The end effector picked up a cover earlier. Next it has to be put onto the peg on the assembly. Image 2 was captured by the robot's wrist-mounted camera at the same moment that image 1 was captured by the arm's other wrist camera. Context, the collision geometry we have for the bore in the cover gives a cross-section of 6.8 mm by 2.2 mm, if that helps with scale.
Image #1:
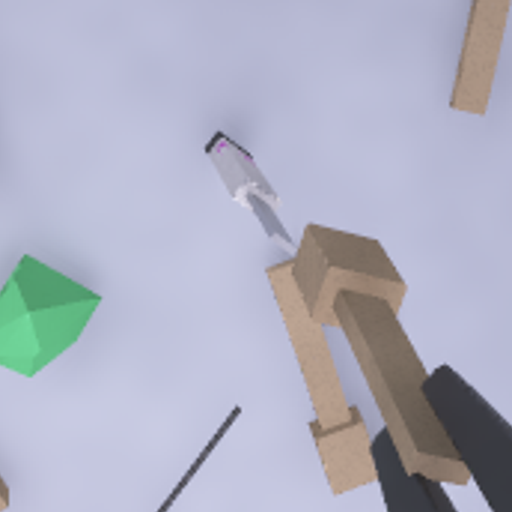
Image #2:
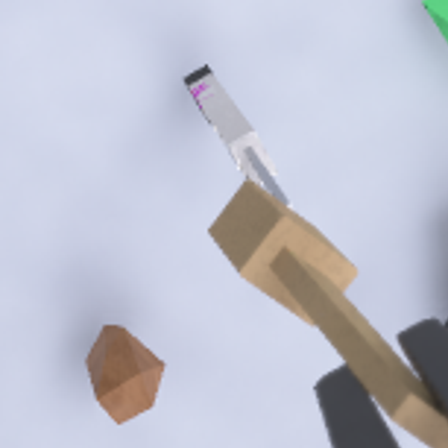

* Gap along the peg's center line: 11 mm
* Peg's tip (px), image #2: [293, 219]

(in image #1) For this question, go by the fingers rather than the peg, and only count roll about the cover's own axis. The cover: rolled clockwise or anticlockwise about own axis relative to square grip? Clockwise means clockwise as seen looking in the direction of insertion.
Anticlockwise
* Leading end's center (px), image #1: [335, 256]
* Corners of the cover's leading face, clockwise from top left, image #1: [306, 221], [380, 239], [362, 289], [289, 272]
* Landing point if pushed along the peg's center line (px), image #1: [323, 239]
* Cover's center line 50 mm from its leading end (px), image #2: [358, 341]

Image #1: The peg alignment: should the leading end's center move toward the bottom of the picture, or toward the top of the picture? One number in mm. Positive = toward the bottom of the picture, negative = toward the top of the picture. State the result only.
1

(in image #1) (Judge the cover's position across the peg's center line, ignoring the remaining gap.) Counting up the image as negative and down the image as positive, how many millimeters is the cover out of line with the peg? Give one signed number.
-1 mm
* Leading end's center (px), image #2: [262, 230]

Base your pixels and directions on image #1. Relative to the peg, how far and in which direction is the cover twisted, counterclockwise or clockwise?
It's twisted 23° counterclockwise.

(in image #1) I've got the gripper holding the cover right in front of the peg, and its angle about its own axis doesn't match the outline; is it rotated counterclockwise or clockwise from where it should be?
It's rotated 23° counterclockwise from where it should be.
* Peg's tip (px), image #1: [283, 243]
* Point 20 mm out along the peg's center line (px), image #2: [323, 263]
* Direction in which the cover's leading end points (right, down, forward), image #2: [-0.04, -0.43, 0.90]
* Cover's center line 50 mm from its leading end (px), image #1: [397, 378]

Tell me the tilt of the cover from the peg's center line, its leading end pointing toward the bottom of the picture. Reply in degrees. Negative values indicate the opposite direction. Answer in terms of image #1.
-5
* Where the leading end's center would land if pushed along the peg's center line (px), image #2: [249, 207]
